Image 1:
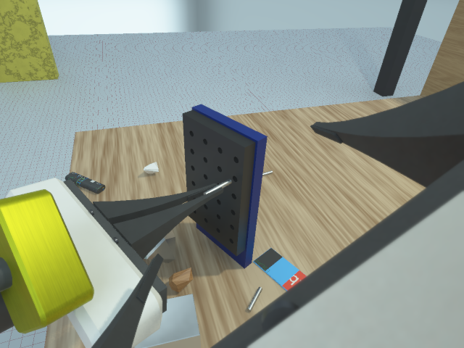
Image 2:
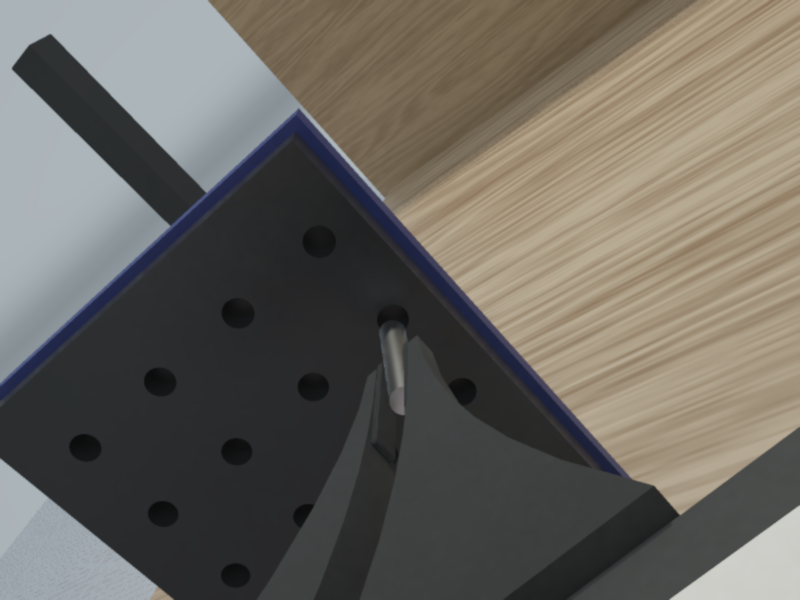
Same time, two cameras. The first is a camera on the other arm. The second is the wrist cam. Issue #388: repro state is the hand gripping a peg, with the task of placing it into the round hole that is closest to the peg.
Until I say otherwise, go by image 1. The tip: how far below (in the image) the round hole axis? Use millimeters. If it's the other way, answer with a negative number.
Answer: -0.5

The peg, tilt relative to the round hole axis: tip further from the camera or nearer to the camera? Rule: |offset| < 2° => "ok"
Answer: ok

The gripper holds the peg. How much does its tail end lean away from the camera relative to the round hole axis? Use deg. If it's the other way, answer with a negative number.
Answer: 0

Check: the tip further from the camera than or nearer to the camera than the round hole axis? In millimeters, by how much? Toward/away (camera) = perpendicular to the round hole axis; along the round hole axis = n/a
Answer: further, 0.4 mm
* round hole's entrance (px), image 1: [235, 179]
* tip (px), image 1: [229, 181]
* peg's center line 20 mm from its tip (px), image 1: [213, 190]
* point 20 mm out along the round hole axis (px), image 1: [219, 187]
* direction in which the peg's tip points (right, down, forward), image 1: [0.71, -0.38, 0.59]
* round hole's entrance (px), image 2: [393, 319]
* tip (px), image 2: [392, 332]
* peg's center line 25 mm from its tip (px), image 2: [402, 388]
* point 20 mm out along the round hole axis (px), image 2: [400, 359]
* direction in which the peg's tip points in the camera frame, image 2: [-0.07, -0.32, 0.95]
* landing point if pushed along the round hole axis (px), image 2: [390, 321]
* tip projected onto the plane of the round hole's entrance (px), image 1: [234, 178]
